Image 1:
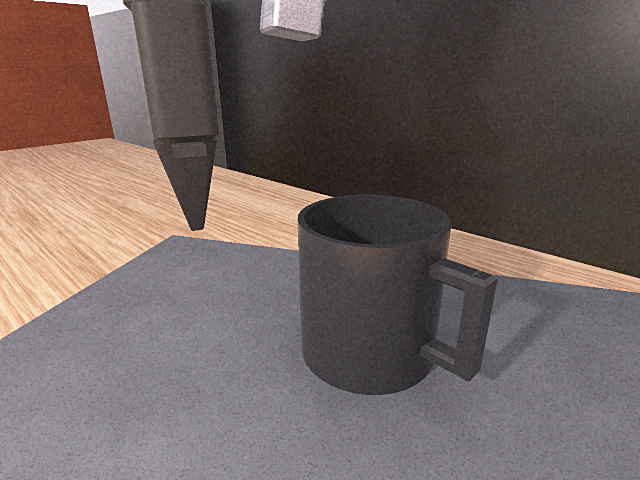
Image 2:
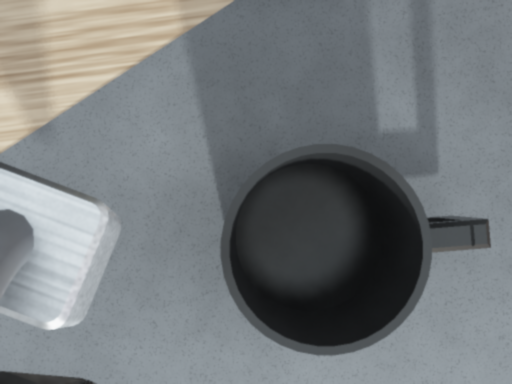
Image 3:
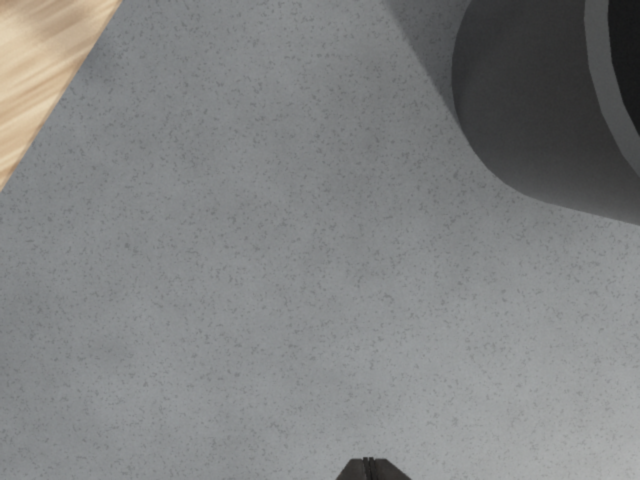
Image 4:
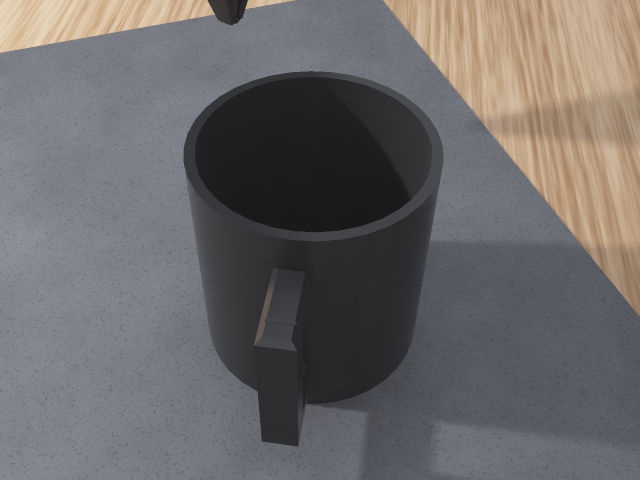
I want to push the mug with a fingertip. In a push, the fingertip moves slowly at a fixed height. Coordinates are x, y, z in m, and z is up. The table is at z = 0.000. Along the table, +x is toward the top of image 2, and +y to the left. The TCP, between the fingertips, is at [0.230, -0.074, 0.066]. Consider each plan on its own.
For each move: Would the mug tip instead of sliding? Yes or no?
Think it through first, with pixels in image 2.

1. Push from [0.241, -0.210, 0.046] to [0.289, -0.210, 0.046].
Center of mass: [327, 240]
Path: [399, 352] to [401, 246]
The push is 0.046 m up, and the edge of the base is 0.043 m past the center of mass.
Tipping takes table friction over about 0.9, and most tables have less.
Answer: No

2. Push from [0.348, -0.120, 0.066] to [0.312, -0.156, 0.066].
Center of mass: [327, 240]
Path: [196, 107] to [282, 195]
The push is 0.066 m up, and the edge of the base is 0.037 m past the center of mass.
Tipping takes table friction over about 0.6, and most tables have less.
Answer: No

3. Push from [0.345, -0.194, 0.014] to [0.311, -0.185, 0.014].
Center of mass: [327, 240]
Path: [354, 128] to [336, 197]
The push is 0.014 m up, and the edge of the base is 0.043 m past the center of mass.
Tipping takes table friction over about 3.1, and most tables have less.
Answer: No
